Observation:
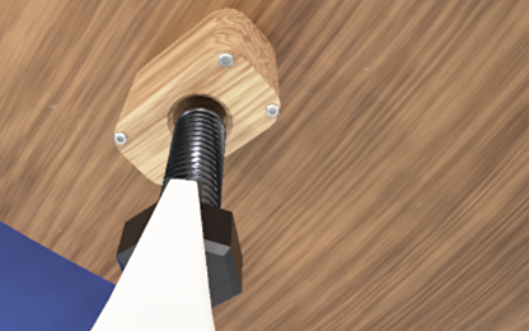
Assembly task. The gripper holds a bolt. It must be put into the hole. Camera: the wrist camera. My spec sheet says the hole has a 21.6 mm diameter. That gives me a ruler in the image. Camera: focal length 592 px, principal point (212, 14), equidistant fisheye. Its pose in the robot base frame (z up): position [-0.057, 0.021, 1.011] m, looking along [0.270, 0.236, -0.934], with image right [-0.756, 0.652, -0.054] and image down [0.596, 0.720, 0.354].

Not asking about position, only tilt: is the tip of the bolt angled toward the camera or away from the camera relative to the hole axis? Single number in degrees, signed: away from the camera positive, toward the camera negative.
0.1
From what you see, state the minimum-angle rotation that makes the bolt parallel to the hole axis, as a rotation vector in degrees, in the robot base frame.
[0, 0, 0]
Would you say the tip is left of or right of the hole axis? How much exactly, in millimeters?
right, 0.6 mm
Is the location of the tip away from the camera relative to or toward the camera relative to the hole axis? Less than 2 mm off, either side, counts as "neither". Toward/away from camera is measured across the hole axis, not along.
neither
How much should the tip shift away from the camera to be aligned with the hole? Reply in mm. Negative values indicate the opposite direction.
0.1
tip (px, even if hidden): (200, 129)
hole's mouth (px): (199, 122)
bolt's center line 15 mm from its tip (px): (197, 151)
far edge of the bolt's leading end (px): (197, 148)
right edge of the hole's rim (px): (227, 126)
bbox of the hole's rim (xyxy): [172, 98, 227, 145]
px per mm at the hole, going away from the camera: 2.2
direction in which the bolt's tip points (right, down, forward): [0.06, -0.35, 0.93]
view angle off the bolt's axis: 32.1°
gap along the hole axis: 5.0 mm
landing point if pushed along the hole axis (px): (201, 122)
